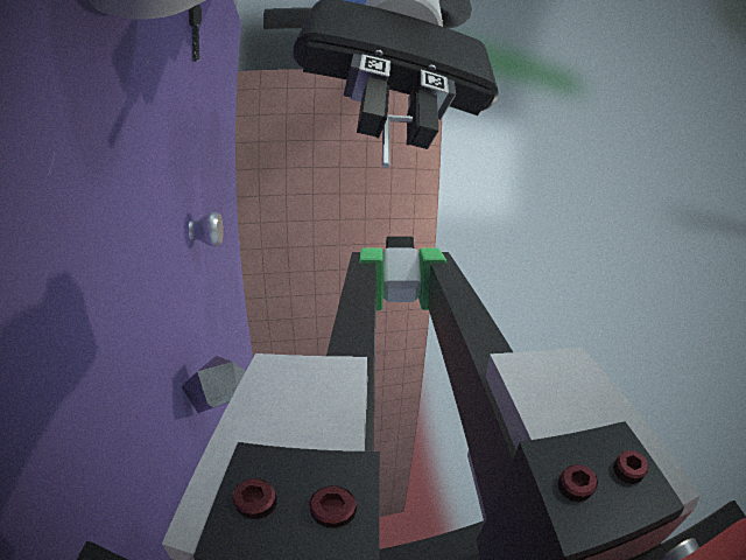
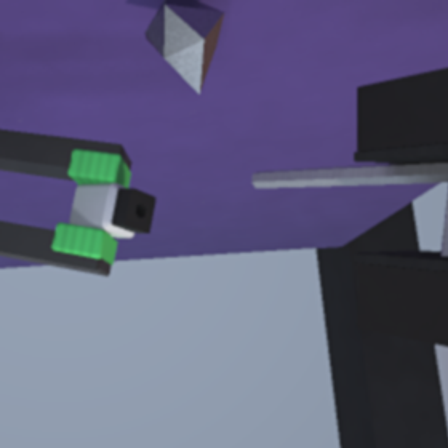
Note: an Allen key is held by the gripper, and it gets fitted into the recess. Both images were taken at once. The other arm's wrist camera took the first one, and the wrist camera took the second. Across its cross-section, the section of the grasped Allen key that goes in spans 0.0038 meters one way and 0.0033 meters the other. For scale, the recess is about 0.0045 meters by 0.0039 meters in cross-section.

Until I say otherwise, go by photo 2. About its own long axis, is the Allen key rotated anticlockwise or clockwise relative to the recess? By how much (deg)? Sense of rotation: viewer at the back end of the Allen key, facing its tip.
Can't tell exactly from this view: probably between 25° clockwise and 14° anticlockwise. I'd look again from closer, or from another side.
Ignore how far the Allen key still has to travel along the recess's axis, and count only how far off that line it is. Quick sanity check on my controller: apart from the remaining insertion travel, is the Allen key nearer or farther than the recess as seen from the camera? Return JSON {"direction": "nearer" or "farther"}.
{"direction": "nearer"}
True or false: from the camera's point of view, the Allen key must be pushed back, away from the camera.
True
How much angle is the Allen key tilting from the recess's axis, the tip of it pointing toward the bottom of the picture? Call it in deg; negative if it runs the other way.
0
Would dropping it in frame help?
Yes
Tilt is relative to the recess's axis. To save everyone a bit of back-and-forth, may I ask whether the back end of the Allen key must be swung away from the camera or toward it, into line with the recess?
Away
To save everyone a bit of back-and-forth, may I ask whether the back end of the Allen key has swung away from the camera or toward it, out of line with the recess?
Toward
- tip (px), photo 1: (385, 165)
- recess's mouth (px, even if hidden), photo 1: (399, 244)
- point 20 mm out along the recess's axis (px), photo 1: (397, 210)
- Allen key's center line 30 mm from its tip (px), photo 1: (386, 129)
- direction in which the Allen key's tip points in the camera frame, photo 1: [-0.02, 0.87, -0.49]
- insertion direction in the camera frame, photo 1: [0.00, 0.82, -0.57]
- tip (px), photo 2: (256, 179)
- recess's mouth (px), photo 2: (141, 210)
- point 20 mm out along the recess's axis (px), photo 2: (198, 211)
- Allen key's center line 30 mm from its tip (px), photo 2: (395, 173)
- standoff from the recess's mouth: 41.6 mm
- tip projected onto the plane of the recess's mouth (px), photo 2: (122, 184)
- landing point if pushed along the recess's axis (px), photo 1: (387, 230)
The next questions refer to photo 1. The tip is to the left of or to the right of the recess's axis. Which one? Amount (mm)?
left, 4.4 mm
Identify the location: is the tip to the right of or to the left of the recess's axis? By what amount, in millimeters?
left, 4.4 mm
